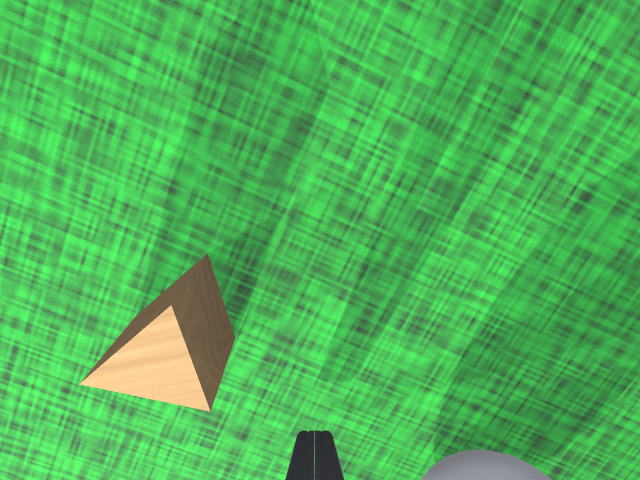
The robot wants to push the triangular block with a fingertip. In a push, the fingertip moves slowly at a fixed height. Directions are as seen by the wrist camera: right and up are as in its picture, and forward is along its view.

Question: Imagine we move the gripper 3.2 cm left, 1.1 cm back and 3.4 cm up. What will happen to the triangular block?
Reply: It slides along with almost no turn.
